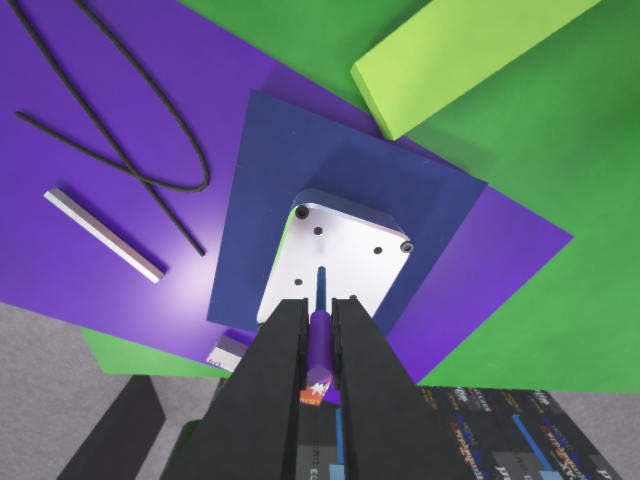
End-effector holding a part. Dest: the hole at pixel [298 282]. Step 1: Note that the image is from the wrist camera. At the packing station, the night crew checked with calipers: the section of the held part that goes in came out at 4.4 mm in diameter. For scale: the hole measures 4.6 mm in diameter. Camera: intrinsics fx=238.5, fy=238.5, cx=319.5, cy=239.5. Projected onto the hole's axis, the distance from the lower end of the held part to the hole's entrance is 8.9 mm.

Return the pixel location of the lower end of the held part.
(321, 269)
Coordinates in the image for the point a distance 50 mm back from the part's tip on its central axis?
(319, 358)
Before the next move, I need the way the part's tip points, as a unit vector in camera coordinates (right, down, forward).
[0.02, -0.44, 0.90]
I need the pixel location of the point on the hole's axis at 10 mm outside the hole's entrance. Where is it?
(297, 294)
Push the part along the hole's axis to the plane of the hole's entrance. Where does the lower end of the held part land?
(321, 260)
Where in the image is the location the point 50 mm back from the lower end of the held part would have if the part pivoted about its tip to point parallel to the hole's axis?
(322, 358)
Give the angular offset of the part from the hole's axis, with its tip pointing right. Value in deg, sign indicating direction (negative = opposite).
1
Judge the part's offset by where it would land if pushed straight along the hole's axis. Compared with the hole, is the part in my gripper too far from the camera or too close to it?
It's too close to the camera.
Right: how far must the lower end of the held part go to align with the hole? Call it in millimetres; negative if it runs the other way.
-11.7
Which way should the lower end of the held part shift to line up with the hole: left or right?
Left
